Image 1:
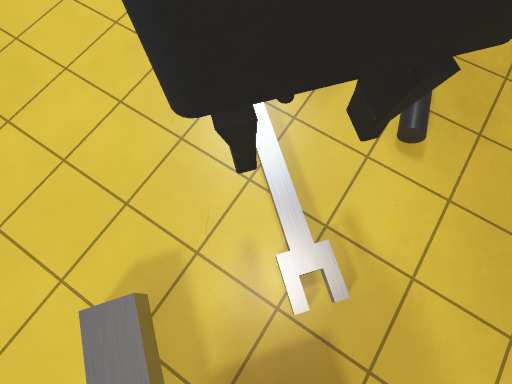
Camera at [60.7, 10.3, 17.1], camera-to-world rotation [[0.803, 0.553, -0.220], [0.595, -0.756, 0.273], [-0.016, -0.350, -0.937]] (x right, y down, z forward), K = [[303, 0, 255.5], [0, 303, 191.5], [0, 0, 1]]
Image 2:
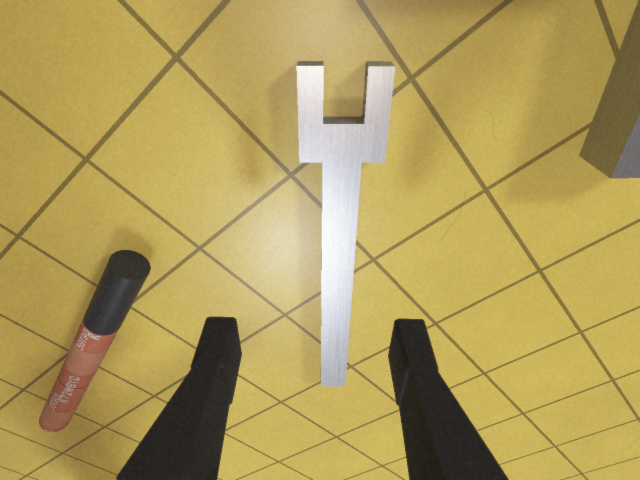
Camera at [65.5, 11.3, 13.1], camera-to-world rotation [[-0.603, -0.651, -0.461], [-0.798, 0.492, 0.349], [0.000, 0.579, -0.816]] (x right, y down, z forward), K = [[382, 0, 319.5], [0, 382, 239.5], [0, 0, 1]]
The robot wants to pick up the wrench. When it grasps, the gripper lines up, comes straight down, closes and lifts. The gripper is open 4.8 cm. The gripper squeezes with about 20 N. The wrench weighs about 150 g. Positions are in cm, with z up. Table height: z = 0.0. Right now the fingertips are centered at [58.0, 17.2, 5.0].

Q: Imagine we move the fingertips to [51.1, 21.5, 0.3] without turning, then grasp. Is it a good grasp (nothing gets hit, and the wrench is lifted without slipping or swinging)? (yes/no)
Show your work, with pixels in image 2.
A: Open fingertips: [285, 369] and [374, 370]
Their height above the table: 0.3 cm
Way in: clear.
The fingers overlap it by 0.5 cm from their tips.
Width at the pads: 1.2 cm
Once gripped, the pads press on it head-on.
Weight: about 150 g
Center of mass: [337, 252], 8.1 cm horizontally from the middle of where it's gripped
The pads can hold that.
Answer: yes

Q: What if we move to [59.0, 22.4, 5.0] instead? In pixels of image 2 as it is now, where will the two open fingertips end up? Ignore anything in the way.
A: [112, 381] and [248, 382]

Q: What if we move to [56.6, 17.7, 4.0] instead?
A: [261, 341] and [395, 343]

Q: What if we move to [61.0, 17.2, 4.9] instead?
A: [164, 275] and [334, 277]

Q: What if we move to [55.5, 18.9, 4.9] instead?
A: [253, 391] and [384, 392]

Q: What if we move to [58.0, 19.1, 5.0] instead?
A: [197, 359] and [341, 361]

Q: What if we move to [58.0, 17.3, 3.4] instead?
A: [245, 302] and [382, 303]

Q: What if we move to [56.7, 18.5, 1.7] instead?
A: [252, 304] and [367, 305]
